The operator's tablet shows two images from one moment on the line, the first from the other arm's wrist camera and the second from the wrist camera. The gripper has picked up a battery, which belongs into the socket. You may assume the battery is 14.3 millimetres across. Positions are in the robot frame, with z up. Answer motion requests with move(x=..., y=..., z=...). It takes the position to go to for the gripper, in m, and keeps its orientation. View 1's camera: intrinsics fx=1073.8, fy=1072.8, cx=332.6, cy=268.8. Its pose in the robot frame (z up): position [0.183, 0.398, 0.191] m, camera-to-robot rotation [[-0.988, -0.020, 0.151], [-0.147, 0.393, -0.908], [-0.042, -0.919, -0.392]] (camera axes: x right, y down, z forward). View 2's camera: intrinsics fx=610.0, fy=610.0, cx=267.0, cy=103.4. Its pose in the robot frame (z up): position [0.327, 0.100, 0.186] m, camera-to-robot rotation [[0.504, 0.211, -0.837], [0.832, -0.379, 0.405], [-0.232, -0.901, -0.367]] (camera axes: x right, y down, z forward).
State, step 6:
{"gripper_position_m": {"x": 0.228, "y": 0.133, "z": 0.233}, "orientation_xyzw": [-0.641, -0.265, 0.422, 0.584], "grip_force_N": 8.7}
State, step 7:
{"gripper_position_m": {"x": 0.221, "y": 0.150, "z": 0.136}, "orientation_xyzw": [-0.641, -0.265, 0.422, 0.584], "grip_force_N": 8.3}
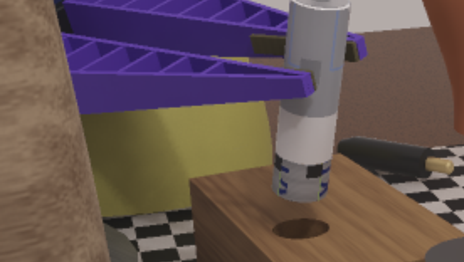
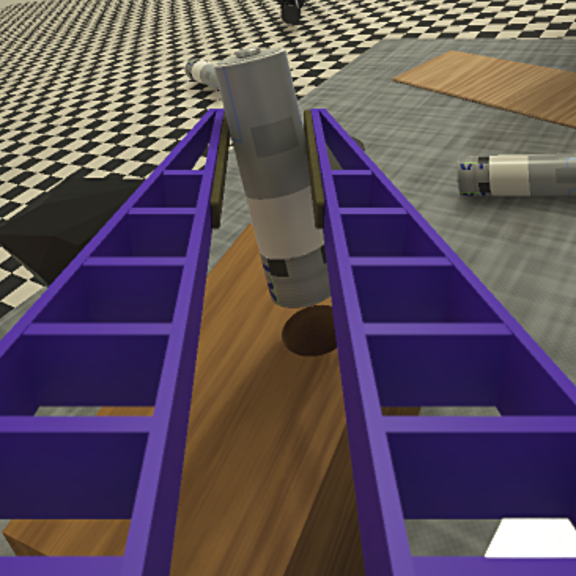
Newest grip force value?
8.3 N

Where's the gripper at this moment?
{"x": 0.221, "y": 0.150, "z": 0.136}
